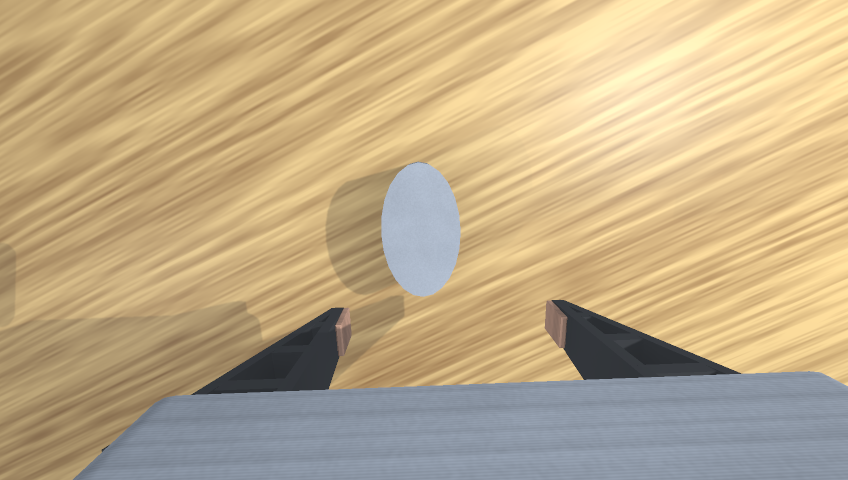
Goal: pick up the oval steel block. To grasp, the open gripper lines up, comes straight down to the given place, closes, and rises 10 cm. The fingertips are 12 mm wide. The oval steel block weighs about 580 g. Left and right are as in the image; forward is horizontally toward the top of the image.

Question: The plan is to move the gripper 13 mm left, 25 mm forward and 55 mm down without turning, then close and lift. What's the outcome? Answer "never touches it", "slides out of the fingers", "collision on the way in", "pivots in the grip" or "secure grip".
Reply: secure grip
